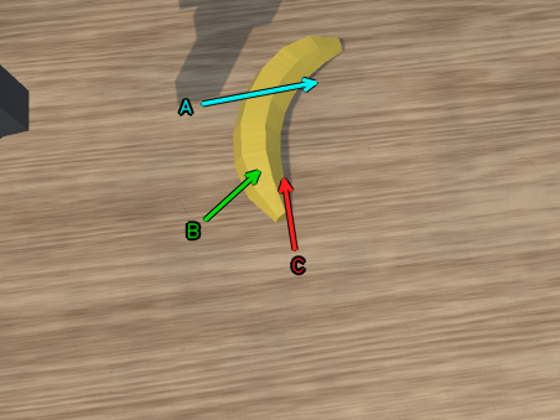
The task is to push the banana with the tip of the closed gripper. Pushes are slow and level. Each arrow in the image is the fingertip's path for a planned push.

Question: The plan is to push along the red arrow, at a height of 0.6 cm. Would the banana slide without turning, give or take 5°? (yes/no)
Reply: yes
